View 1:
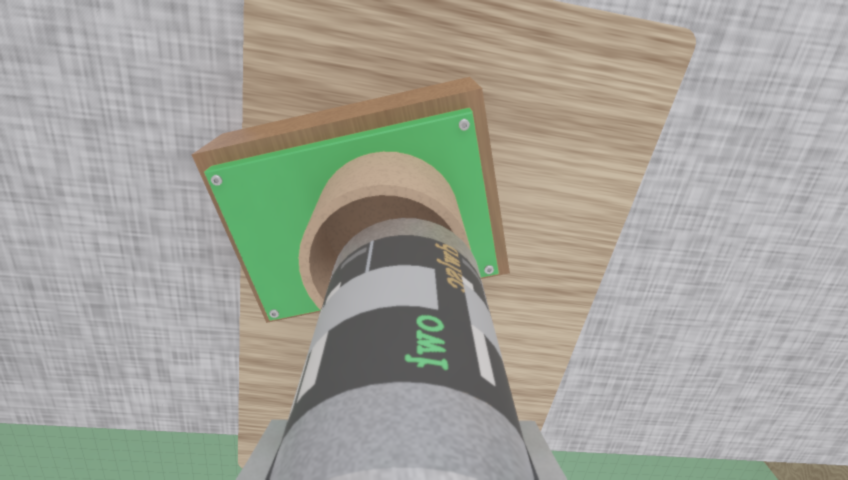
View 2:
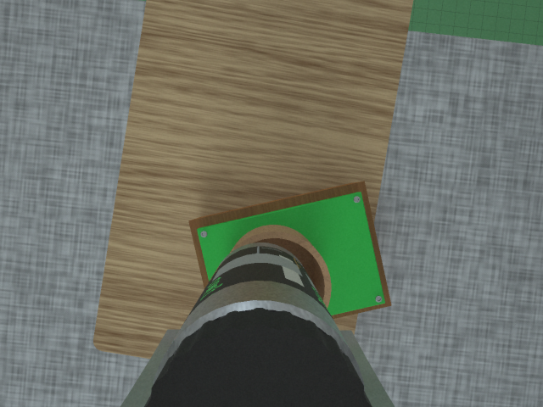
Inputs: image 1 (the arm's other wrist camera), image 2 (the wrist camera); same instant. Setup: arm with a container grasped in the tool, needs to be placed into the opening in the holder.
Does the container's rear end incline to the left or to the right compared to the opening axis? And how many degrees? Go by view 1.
1° left
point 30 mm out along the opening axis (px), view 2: (275, 302)
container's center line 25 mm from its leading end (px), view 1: (405, 316)
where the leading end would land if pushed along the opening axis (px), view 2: (261, 285)
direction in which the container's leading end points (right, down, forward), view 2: [-0.03, -0.03, 1.00]
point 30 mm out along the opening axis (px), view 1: (383, 302)
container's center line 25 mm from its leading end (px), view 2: (260, 303)
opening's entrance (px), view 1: (385, 266)
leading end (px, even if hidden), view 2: (260, 290)
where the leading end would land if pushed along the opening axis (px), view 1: (406, 269)
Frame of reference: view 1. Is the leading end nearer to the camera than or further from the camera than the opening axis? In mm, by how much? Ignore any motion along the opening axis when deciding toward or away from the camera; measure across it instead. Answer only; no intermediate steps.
1.7 mm further
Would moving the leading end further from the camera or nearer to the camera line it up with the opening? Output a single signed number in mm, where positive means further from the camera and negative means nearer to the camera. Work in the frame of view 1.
-1.7
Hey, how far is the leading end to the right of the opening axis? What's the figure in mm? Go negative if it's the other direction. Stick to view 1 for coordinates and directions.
+9.4
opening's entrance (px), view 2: (274, 288)
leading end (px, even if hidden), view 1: (406, 283)
